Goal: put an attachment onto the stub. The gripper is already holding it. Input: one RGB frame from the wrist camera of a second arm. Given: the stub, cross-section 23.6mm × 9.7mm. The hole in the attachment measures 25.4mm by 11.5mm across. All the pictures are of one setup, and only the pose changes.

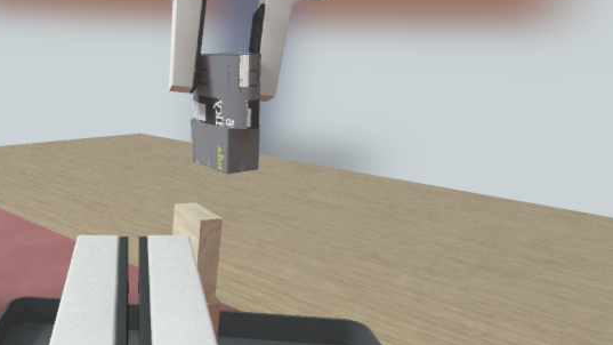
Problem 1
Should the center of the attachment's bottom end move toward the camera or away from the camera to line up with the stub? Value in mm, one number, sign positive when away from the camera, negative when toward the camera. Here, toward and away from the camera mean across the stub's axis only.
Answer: 3.7
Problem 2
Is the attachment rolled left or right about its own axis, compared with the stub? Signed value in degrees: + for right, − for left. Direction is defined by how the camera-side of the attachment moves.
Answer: 2
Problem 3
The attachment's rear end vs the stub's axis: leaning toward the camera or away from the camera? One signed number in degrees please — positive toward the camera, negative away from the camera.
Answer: 3
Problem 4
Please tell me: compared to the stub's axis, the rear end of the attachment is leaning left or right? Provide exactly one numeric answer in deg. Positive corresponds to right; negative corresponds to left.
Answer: -5
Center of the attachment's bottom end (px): [223, 164]
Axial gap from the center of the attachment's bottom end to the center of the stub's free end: 20.3 mm

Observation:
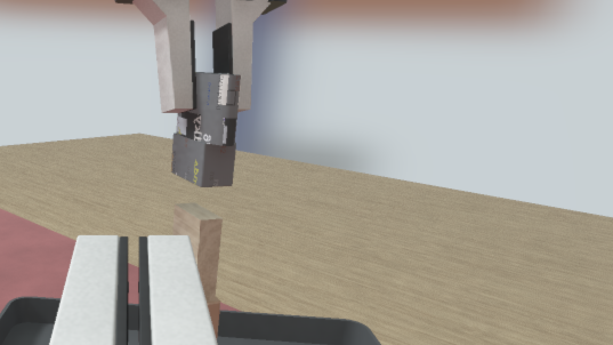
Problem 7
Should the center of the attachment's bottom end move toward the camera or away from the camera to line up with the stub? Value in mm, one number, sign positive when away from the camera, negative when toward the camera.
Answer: 0.0
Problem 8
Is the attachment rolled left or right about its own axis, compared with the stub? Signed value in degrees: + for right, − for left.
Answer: 0
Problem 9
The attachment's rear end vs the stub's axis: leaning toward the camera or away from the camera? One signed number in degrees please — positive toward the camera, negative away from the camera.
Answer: 0
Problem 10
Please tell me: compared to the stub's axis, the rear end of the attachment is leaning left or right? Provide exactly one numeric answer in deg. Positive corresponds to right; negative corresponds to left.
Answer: 0
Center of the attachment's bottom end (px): [200, 178]
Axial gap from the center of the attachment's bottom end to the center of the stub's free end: 13.3 mm

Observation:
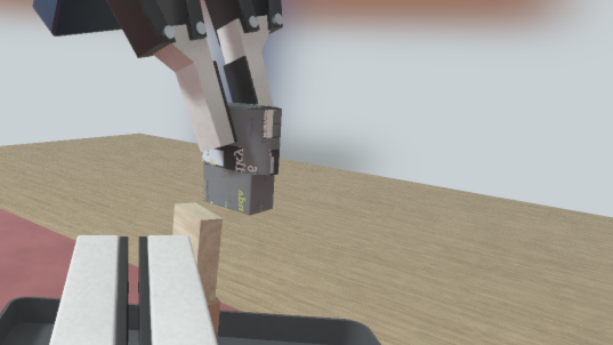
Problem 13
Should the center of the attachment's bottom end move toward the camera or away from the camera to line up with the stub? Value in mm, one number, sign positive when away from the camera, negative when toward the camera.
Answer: -9.8
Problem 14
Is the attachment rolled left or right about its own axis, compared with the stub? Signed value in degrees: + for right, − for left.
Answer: 15
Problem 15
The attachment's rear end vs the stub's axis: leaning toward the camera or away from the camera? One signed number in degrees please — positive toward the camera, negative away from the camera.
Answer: 2
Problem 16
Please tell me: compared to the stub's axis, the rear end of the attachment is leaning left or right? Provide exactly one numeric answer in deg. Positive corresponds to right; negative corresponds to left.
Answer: -4
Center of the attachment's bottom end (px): [236, 204]
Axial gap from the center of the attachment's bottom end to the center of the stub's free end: 1.5 mm

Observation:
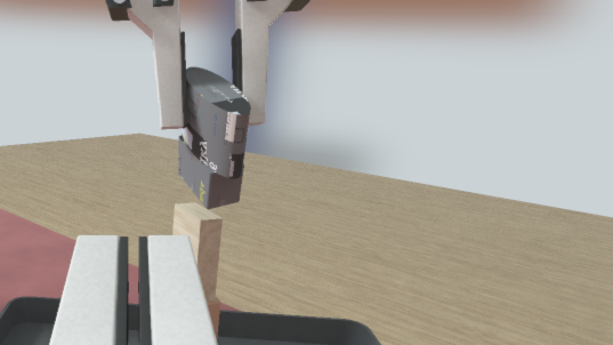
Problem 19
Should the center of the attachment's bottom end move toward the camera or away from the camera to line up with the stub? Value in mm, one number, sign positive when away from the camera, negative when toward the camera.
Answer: 4.7
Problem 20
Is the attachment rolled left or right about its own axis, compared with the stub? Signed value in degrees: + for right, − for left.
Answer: 0
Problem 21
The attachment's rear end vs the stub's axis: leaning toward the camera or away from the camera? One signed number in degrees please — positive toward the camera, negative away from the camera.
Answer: 22
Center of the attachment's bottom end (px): [206, 186]
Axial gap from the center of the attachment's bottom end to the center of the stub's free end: 11.6 mm

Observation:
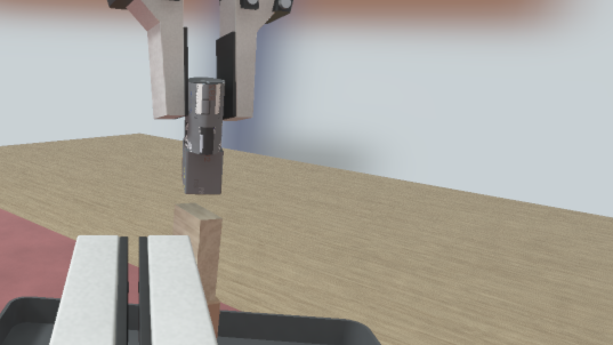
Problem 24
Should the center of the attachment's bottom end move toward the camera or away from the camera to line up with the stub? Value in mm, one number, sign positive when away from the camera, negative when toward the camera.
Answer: -0.4
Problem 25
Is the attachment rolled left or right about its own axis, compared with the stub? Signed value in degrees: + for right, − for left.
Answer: -23
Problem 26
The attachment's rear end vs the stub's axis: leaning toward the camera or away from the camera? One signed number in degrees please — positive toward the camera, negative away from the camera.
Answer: 2
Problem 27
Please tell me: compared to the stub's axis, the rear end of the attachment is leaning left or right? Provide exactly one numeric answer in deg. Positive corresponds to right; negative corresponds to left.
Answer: -2
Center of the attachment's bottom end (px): [200, 185]
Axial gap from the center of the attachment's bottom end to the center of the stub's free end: 10.6 mm

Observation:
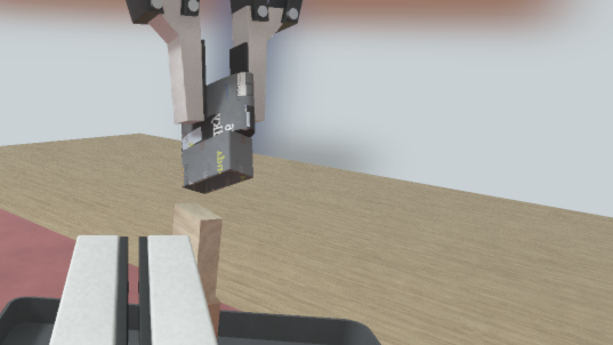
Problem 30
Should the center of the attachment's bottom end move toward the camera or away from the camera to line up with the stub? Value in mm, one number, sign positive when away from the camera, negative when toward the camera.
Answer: -3.4
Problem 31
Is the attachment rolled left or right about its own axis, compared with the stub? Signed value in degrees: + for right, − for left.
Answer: 14
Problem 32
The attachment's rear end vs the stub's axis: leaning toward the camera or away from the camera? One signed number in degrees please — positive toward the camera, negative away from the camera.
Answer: -32
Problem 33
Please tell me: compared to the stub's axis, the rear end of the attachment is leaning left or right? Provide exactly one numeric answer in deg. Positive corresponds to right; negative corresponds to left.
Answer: -5
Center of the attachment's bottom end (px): [216, 182]
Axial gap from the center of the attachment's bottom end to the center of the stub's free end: 11.4 mm

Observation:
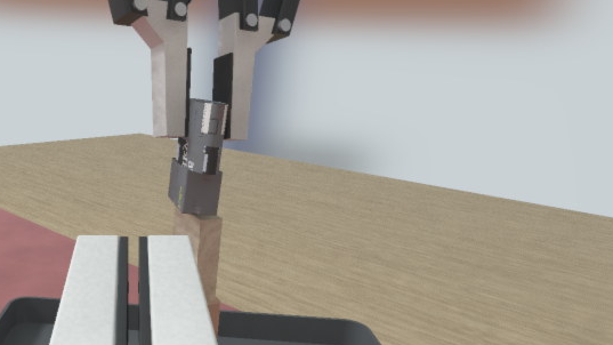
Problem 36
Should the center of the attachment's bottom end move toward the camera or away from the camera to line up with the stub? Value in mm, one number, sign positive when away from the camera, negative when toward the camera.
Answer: 4.4
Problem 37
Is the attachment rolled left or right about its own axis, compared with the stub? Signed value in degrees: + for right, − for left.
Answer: -13
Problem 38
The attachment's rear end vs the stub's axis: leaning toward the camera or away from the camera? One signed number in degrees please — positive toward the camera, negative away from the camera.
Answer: -2
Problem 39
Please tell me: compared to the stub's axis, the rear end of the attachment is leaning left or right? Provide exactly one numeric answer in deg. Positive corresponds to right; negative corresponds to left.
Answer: 3
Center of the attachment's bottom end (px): [190, 205]
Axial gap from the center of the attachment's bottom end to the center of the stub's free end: 3.3 mm

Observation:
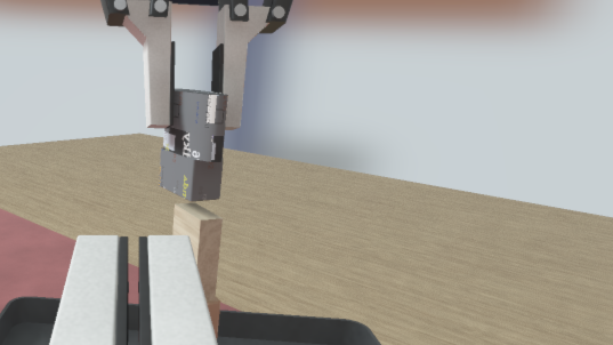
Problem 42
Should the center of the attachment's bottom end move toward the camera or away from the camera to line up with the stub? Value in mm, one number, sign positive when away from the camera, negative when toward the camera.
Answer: -5.9
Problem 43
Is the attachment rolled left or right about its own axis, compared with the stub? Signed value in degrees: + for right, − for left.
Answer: 4
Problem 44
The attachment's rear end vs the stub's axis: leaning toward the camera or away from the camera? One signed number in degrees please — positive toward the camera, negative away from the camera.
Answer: 0
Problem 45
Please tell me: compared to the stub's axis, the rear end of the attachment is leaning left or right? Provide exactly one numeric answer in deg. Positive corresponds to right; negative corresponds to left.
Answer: 0
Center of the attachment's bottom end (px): [188, 192]
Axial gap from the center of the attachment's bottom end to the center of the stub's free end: 6.0 mm
